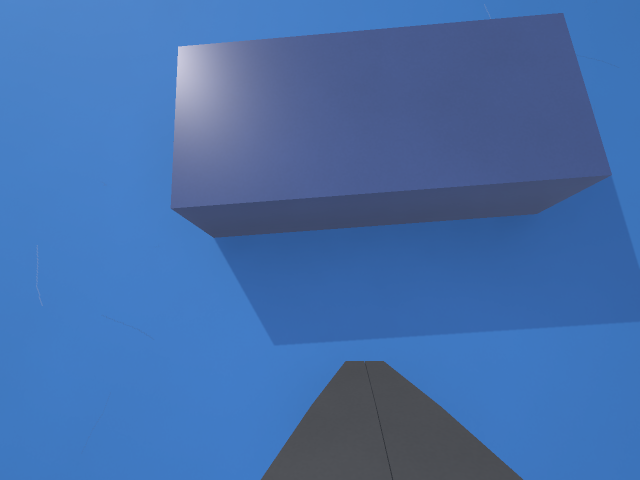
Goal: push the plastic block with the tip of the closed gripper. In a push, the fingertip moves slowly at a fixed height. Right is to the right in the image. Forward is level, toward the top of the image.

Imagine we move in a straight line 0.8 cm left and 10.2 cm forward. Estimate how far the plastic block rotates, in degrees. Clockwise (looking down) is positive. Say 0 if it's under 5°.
29

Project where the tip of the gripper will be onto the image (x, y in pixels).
[336, 97]

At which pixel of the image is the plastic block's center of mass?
[370, 136]

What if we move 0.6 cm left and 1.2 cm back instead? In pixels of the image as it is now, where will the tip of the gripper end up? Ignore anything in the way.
[345, 406]
